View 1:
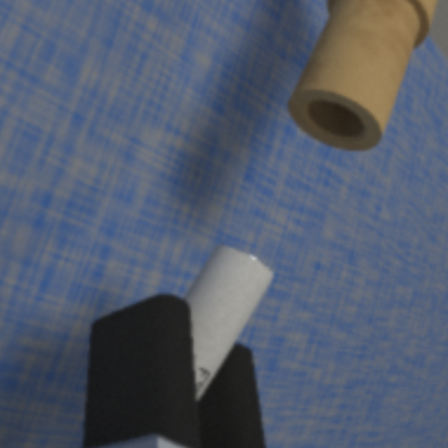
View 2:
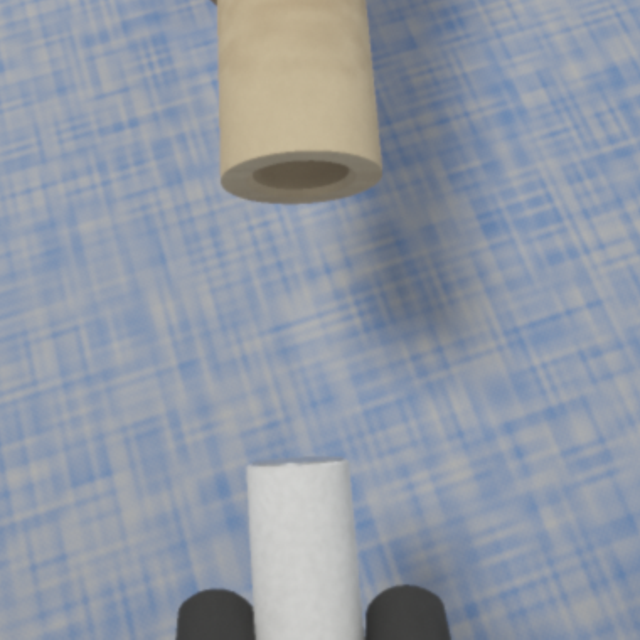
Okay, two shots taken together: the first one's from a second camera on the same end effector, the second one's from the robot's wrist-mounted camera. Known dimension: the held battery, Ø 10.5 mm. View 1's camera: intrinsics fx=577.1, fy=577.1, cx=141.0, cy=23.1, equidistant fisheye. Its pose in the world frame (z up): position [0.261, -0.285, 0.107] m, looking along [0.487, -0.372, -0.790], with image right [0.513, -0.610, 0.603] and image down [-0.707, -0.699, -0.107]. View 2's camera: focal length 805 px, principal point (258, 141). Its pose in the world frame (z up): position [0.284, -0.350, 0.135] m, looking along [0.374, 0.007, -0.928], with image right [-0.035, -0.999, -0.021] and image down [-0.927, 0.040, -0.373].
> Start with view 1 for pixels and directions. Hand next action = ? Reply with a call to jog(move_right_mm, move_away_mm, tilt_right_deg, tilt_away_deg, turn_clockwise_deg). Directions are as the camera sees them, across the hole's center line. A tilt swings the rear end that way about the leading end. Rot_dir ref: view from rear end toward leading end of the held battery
jog(3.2, -0.3, 2, -3, 0)
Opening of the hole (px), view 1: (333, 122)
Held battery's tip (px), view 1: (245, 259)
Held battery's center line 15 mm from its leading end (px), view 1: (196, 340)
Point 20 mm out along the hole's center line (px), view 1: (288, 218)
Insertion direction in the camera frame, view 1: [0.51, -0.71, 0.49]
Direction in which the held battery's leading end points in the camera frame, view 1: [0.54, -0.73, 0.43]
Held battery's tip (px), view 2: (297, 459)
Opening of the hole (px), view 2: (301, 179)
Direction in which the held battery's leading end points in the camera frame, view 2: [-0.06, -0.95, 0.31]
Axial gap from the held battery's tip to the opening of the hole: 2.93 cm
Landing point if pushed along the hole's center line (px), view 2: (284, 187)
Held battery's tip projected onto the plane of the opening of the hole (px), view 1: (317, 115)
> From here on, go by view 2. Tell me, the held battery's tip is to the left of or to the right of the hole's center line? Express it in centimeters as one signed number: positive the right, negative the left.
-0.20
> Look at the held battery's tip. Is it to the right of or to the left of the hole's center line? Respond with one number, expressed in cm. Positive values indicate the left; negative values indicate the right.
0.20
